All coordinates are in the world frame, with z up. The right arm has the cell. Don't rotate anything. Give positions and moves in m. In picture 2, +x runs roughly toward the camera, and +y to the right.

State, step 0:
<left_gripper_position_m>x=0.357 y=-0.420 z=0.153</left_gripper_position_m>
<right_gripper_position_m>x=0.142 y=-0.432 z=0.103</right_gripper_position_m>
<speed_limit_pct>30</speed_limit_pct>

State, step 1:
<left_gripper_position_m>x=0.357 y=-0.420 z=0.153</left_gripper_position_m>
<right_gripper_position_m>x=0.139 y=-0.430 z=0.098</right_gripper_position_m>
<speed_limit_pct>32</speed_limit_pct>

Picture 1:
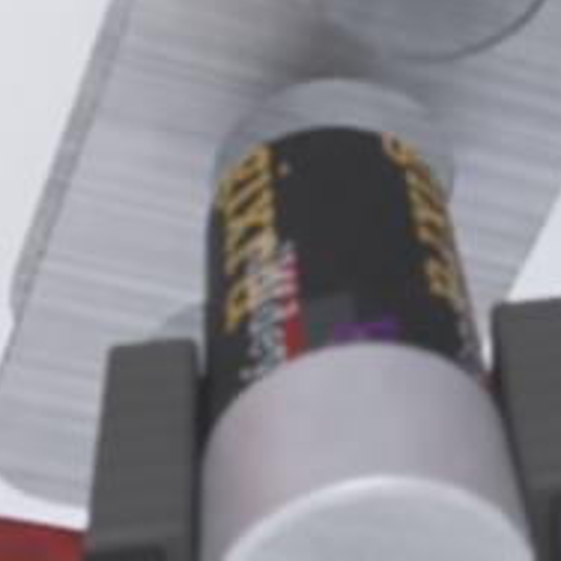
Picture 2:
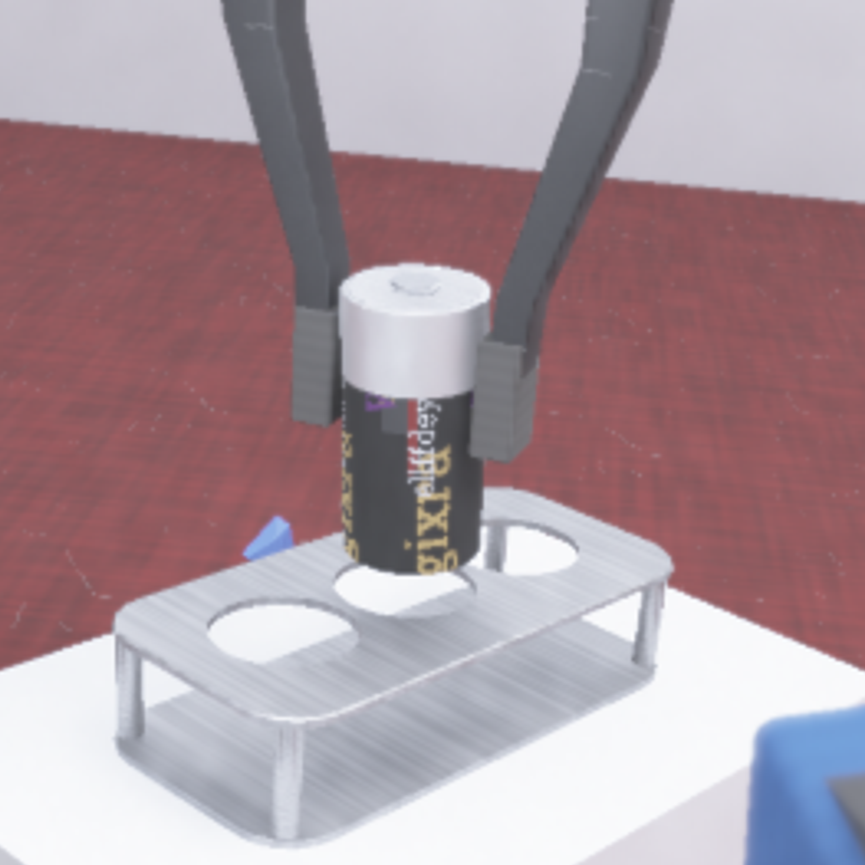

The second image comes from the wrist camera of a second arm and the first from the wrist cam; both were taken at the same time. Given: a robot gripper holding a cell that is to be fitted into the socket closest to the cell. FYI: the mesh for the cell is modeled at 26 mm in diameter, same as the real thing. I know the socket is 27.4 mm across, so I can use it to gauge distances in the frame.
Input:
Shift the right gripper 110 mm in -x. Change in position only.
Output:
x=-0.110 y=0.000 z=0.000
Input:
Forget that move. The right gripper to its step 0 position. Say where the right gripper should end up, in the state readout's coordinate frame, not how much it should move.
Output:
x=0.142 y=-0.432 z=0.103
